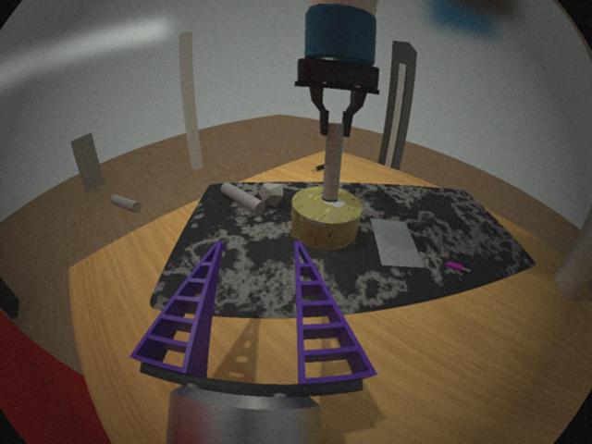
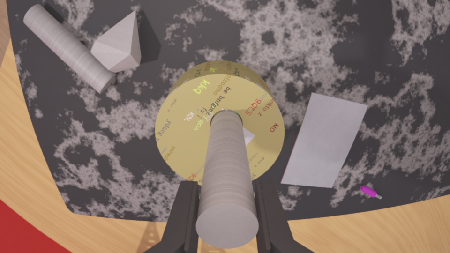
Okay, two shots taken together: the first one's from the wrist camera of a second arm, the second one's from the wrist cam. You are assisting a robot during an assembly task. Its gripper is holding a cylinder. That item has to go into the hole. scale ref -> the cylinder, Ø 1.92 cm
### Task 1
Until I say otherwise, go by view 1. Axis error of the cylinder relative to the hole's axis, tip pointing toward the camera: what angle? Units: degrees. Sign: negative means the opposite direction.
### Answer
7
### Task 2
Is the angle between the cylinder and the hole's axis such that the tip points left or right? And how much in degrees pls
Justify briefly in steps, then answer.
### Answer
Tip at [329, 197]
50 mm back along its center line: [333, 157]
If it were straight, that would be at [334, 158]
The difference has a component of 1.4 px left
At about 0.88 px/mm, that's 1.4 / 0.88 = 1.6 mm
Its back end leans asin(1.6 / 50) = 2° that way, so its tip points right
=> Right, 2 degrees
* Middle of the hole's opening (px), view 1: [329, 198]
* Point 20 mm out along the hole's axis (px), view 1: [331, 183]
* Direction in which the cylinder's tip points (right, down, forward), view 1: [-0.01, 0.88, 0.48]
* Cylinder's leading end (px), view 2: [226, 125]
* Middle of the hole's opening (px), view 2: [226, 124]
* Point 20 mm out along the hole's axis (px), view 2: [226, 140]
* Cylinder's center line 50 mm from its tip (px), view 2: [226, 165]
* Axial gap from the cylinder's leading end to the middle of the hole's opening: 1.3 mm
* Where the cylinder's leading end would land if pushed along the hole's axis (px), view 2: [226, 124]
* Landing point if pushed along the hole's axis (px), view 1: [329, 198]
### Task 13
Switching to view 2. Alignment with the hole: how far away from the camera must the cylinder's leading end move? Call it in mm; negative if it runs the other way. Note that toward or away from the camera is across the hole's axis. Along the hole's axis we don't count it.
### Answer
-0.5
